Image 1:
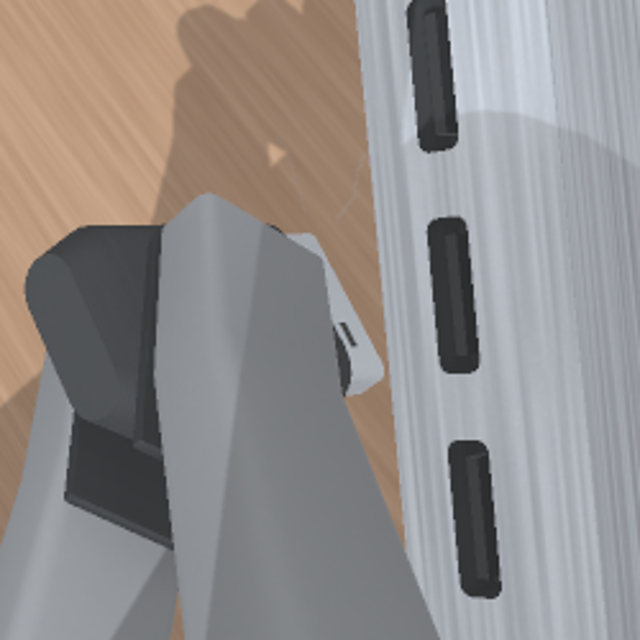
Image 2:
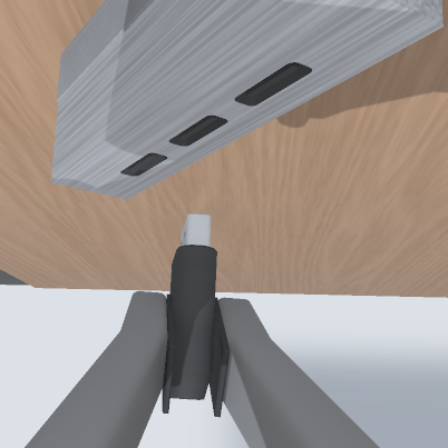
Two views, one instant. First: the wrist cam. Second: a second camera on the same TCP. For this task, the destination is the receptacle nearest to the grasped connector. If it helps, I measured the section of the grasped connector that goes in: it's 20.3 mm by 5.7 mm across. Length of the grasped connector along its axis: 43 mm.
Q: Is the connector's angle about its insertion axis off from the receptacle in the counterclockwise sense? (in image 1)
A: Yes.
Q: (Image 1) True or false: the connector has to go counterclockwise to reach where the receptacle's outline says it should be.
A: False.
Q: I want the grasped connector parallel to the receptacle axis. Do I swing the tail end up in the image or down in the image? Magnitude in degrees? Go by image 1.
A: 0°
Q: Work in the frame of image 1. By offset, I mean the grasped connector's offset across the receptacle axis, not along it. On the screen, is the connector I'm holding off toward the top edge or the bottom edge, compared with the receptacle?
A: bottom
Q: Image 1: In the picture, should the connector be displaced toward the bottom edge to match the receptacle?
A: No
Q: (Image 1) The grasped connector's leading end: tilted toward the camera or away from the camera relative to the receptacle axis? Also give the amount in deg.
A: Away, 1°
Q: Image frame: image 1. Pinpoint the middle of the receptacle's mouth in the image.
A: (453, 295)
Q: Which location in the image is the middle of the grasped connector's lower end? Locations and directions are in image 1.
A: (334, 312)
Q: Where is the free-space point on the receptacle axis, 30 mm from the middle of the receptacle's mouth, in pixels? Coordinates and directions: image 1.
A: (312, 307)
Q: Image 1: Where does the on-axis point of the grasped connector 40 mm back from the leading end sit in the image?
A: (92, 334)
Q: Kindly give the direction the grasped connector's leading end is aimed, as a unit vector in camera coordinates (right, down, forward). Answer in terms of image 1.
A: [0.68, -0.04, 0.74]
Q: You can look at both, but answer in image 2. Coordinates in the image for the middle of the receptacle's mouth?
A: (197, 131)
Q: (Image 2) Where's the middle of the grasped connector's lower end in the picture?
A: (195, 225)
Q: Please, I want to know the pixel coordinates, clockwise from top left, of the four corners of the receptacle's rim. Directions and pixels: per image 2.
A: (166, 141), (209, 113), (230, 120), (186, 147)
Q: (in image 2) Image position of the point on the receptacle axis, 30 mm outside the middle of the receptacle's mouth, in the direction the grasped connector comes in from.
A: (193, 241)
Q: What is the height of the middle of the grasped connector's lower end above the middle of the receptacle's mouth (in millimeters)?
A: 26 mm
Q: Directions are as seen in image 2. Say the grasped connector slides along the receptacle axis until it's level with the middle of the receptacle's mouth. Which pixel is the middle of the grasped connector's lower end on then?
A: (198, 130)
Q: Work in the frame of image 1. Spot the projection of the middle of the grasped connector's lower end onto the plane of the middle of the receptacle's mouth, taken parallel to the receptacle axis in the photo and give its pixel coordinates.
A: (454, 301)
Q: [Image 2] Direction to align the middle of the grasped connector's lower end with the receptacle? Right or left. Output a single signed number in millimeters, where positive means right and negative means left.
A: 0
